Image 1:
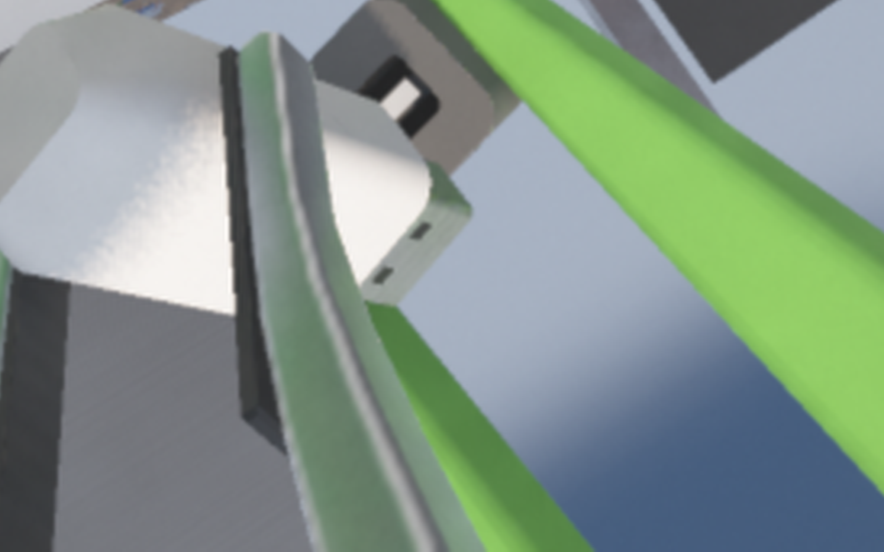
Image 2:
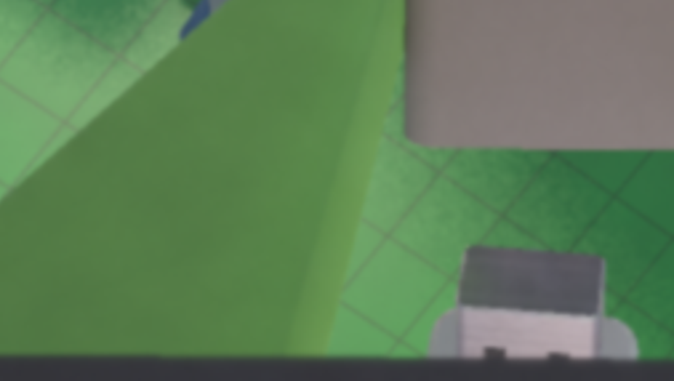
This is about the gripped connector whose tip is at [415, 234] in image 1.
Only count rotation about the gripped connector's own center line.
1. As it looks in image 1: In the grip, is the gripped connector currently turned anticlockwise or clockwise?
Anticlockwise

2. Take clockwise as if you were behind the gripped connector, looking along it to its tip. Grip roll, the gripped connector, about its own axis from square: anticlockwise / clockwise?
Anticlockwise
